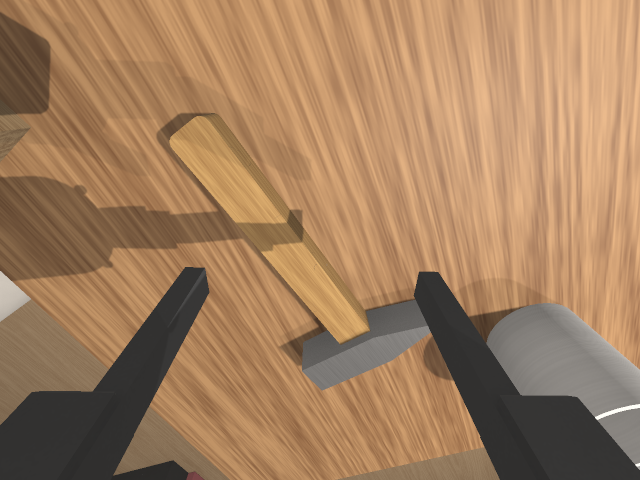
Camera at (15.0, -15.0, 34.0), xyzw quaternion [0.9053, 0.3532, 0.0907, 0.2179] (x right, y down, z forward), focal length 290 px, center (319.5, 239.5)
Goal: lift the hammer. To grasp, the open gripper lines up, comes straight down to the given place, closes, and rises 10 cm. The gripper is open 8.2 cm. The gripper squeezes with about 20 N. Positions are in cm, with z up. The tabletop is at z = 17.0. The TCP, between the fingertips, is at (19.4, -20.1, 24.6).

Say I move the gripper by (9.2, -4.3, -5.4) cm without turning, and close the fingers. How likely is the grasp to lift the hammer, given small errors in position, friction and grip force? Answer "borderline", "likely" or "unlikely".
likely

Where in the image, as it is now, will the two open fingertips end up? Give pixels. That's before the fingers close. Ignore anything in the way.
(311, 345) and (427, 346)
